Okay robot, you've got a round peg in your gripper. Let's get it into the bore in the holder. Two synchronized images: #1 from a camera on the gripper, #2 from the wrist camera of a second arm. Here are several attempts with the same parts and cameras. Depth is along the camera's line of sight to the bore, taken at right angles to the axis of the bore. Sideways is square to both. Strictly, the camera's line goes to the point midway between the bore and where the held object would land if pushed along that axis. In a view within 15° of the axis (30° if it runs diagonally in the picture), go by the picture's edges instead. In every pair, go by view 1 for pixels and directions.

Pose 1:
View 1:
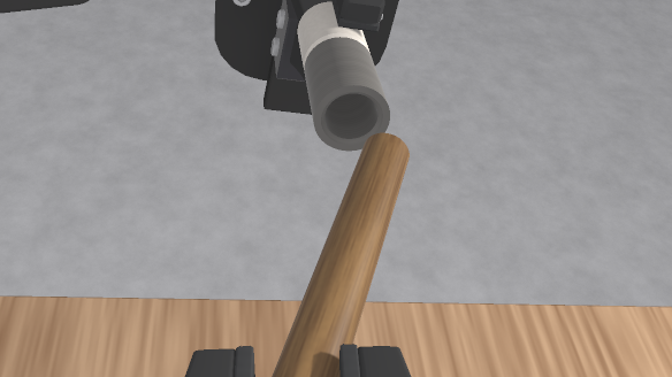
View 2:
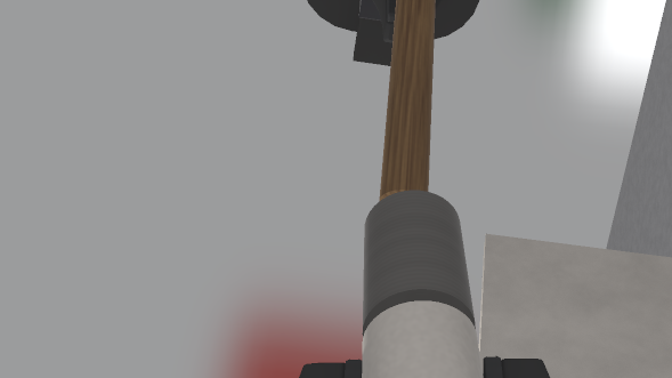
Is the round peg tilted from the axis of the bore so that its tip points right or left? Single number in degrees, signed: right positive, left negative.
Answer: 21
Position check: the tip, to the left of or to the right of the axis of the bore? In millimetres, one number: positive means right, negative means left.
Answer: 4
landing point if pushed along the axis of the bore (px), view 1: [375, 116]

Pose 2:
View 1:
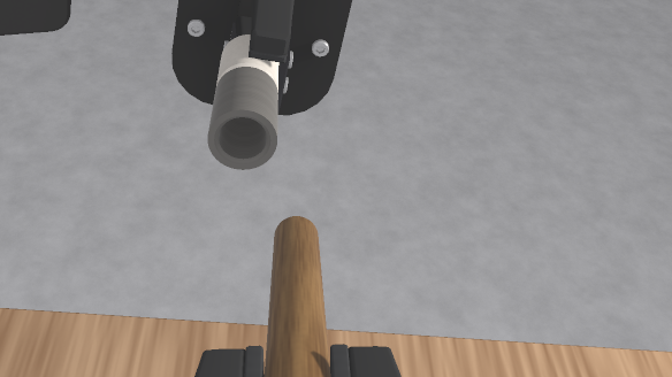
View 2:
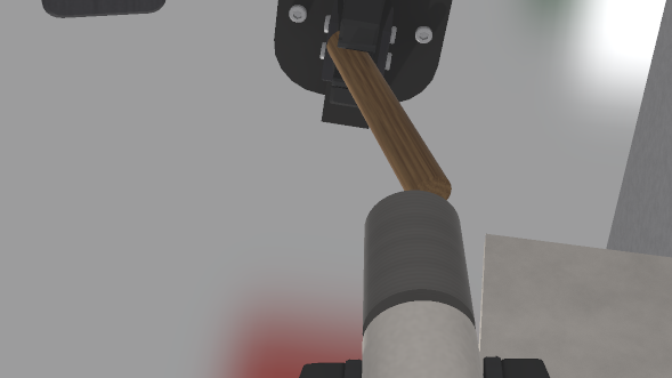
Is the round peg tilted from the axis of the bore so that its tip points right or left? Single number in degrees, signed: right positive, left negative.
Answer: 1
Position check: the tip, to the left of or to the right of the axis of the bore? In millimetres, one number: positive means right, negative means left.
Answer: 10
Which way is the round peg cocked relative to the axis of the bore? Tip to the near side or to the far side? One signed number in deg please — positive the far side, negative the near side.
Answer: 18
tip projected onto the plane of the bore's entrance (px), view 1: [294, 165]

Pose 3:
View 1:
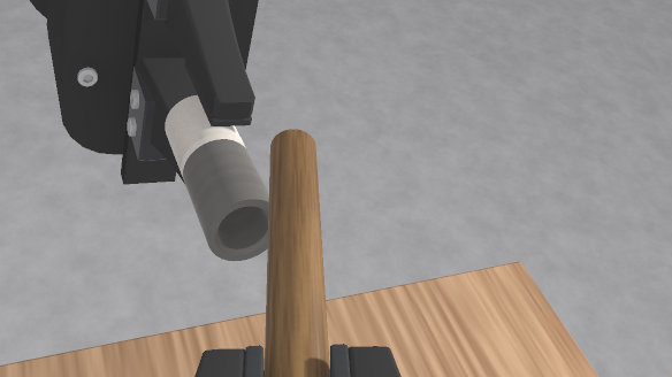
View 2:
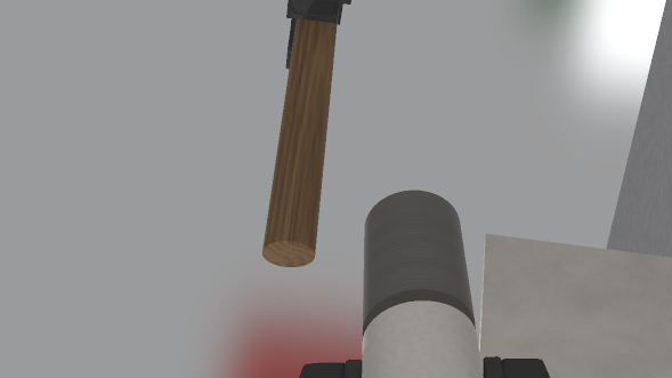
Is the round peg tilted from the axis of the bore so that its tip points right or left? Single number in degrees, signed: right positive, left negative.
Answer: 18
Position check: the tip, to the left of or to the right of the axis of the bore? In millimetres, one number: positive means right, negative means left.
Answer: 13
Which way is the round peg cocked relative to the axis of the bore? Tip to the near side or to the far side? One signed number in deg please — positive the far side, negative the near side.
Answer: 8
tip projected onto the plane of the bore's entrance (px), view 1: [289, 142]

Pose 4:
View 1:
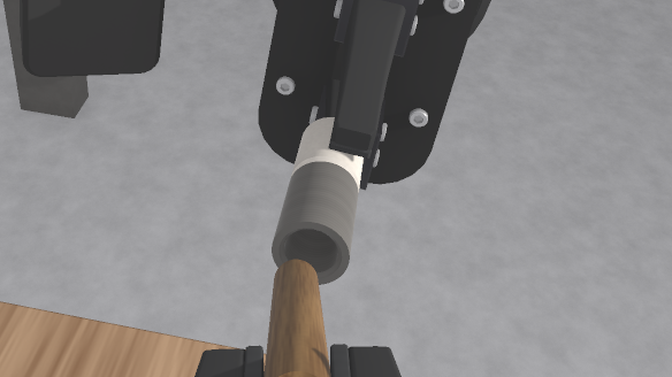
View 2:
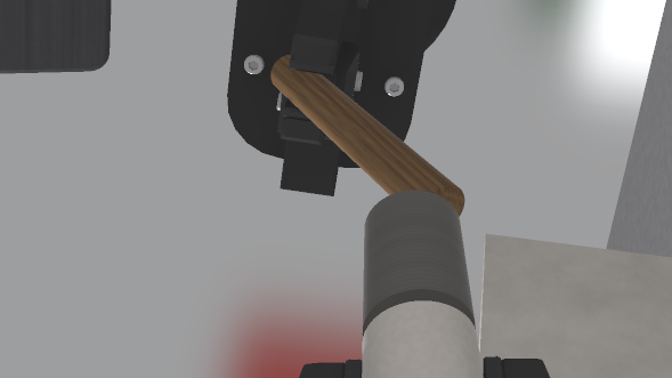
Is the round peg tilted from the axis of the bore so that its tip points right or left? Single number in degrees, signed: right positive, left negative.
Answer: -3
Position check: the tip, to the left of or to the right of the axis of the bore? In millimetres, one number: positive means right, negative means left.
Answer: -1
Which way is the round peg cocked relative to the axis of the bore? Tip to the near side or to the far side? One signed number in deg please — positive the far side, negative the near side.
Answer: 29
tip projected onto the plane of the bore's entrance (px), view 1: [298, 272]

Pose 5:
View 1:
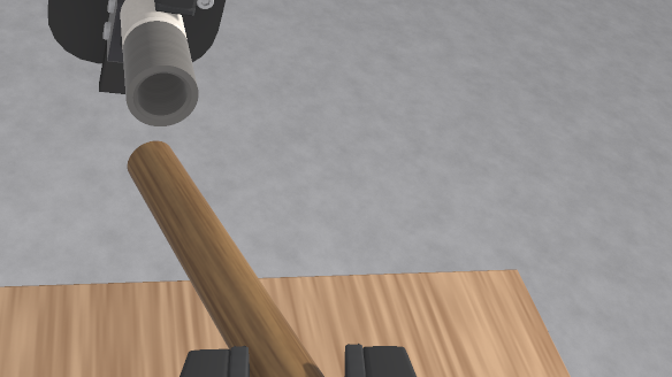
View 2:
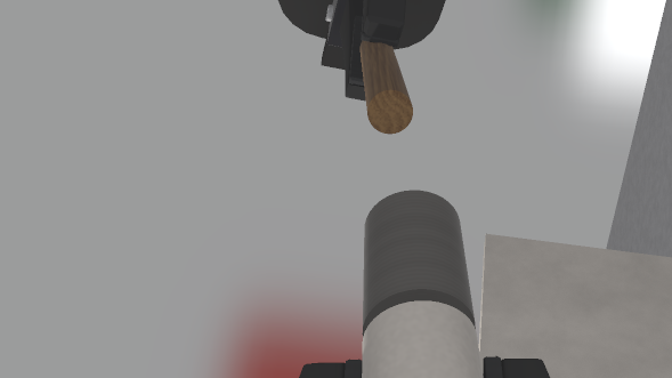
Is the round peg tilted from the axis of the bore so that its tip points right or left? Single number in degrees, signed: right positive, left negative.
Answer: -16
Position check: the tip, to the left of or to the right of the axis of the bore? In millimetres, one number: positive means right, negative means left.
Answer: -3
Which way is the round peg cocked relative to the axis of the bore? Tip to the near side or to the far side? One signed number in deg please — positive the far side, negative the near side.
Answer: -1
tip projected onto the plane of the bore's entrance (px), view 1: [142, 82]
